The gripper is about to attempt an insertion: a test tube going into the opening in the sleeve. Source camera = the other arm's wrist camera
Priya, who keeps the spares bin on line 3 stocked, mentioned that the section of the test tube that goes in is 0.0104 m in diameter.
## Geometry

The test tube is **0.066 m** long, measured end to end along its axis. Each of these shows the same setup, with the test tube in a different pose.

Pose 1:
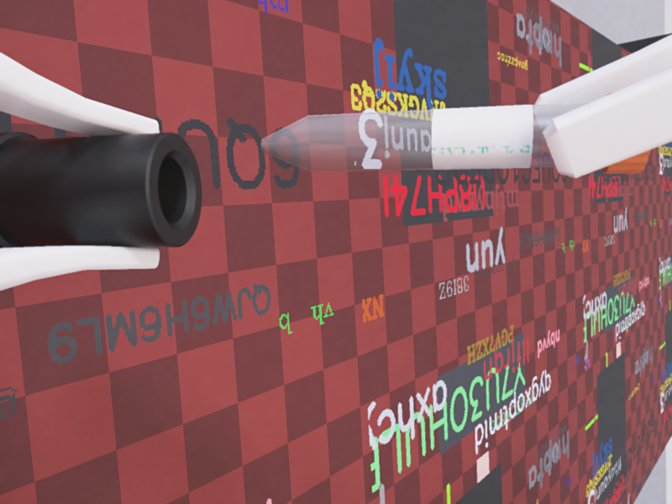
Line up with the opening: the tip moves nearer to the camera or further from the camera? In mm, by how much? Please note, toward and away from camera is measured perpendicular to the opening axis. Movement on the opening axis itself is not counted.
13.5 mm nearer
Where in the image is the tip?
(263, 145)
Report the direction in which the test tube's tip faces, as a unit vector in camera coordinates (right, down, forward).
[-0.97, -0.02, 0.26]

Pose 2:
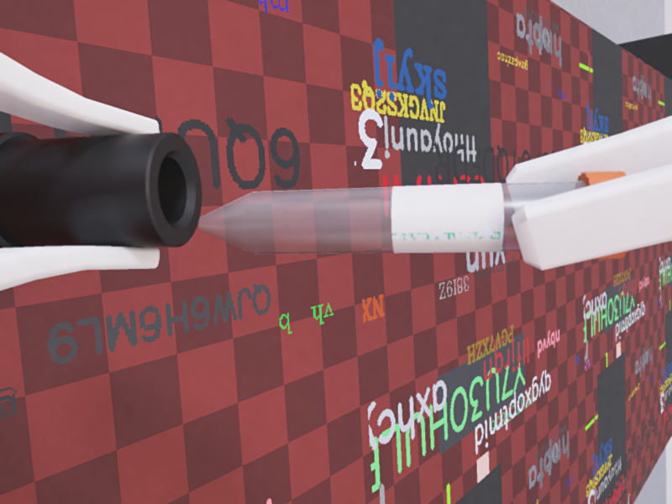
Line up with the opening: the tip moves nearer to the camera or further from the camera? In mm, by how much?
3.6 mm further
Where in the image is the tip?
(201, 224)
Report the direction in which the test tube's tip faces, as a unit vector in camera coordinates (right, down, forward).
[-0.98, 0.01, 0.18]

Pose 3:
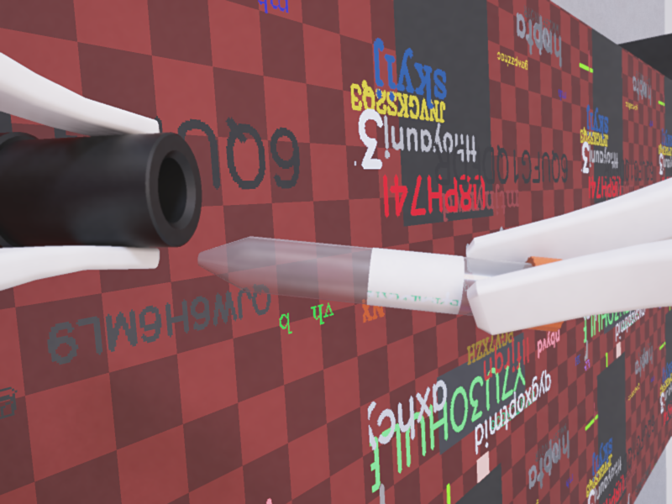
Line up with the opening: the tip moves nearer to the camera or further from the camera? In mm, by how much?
7.3 mm nearer
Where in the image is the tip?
(200, 259)
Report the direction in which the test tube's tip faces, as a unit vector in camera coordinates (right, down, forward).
[-0.99, -0.10, 0.11]

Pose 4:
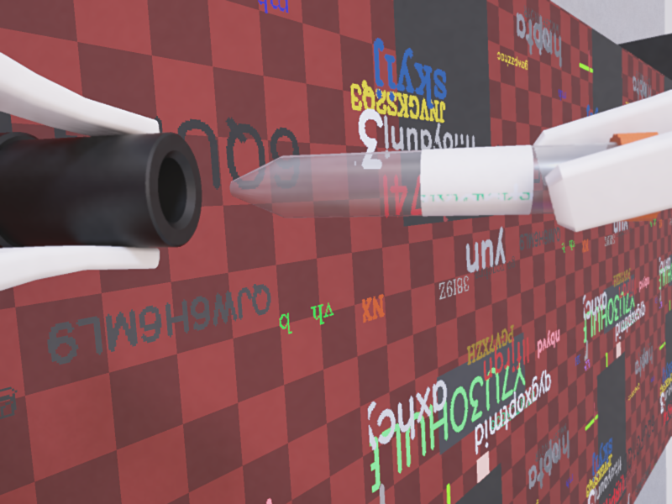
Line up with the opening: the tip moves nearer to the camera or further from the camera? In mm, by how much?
0.0 mm
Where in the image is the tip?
(232, 188)
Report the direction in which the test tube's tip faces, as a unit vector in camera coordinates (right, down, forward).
[-0.98, 0.00, 0.22]

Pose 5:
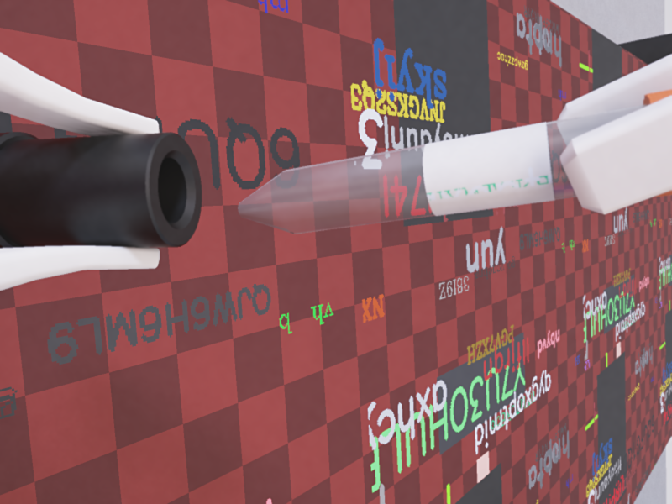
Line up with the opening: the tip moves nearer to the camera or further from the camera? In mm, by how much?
2.6 mm further
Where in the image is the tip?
(242, 209)
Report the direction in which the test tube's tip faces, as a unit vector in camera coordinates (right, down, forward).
[-0.92, 0.10, 0.39]

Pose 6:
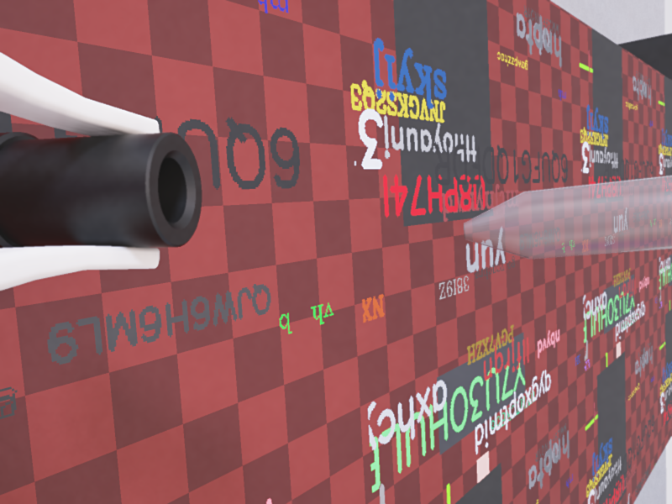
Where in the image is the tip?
(464, 231)
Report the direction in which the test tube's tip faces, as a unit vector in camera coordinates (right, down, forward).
[-0.95, 0.08, 0.29]

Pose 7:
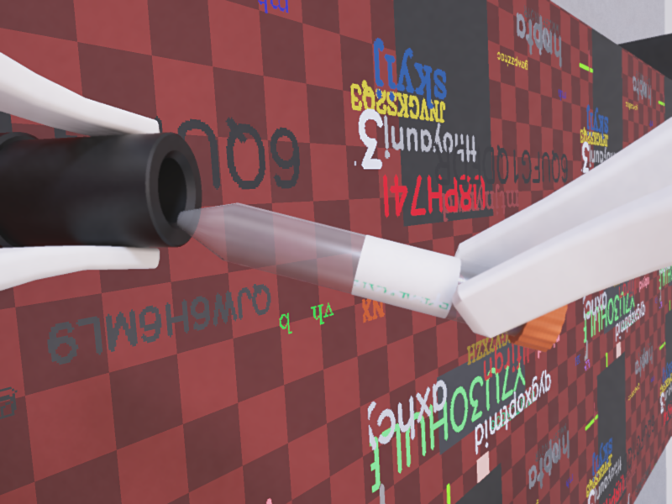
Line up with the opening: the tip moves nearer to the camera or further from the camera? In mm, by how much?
0.7 mm further
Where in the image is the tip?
(180, 218)
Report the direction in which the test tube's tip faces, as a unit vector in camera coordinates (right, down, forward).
[-0.97, -0.25, 0.07]

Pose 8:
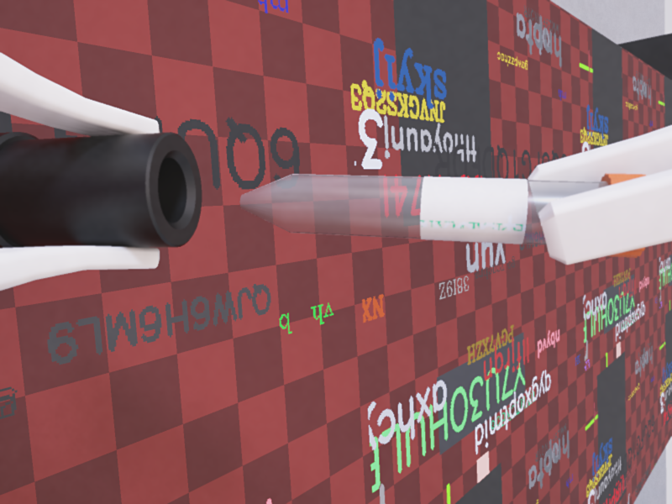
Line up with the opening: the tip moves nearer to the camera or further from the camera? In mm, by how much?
5.0 mm nearer
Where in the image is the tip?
(242, 201)
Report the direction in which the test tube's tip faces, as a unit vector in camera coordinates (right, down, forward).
[-0.97, -0.06, 0.22]
